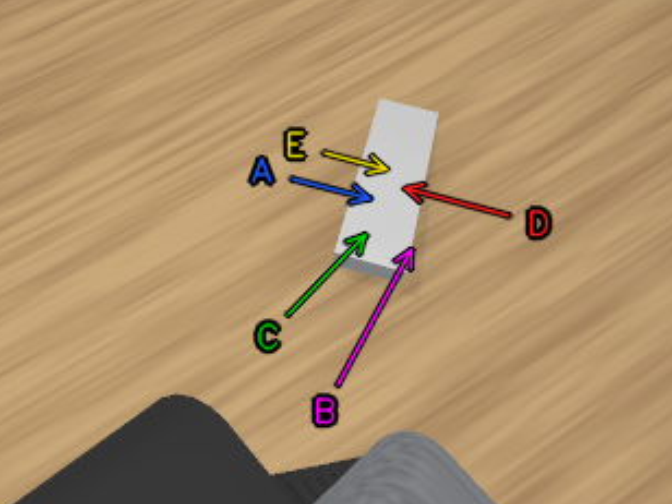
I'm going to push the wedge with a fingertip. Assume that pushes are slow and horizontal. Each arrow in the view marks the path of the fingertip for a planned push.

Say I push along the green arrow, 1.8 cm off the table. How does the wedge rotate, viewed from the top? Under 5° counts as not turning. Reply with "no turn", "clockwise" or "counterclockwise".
no turn
